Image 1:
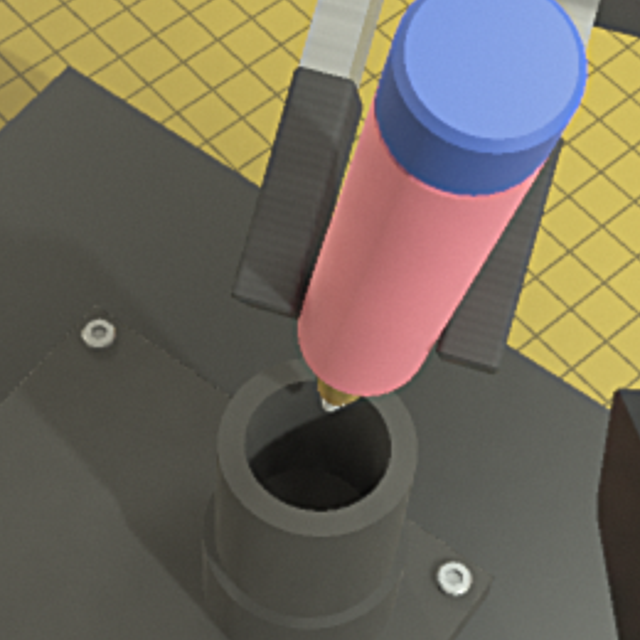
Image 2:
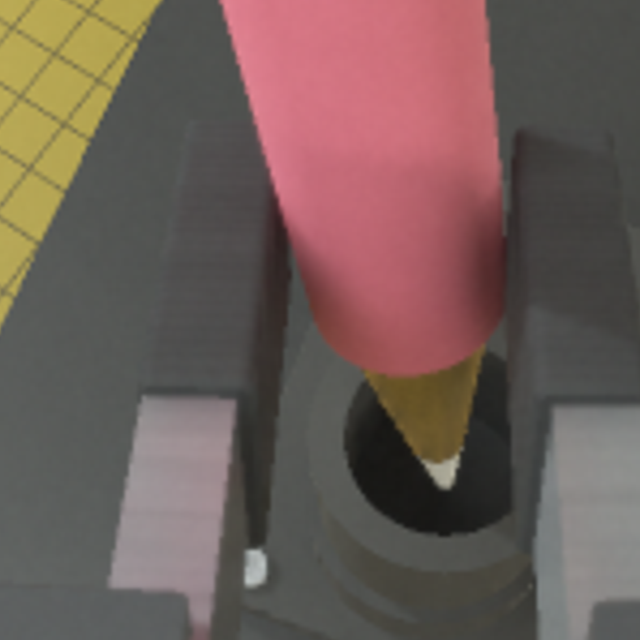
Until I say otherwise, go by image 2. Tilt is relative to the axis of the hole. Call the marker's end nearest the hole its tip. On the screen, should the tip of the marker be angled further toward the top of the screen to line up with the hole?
Yes
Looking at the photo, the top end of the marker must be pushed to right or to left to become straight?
right
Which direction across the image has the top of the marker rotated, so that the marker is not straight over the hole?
Left
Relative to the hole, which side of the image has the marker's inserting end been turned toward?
Right
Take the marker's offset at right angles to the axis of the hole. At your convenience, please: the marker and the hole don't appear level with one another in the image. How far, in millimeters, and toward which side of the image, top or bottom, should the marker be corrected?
Toward the top, 6 mm
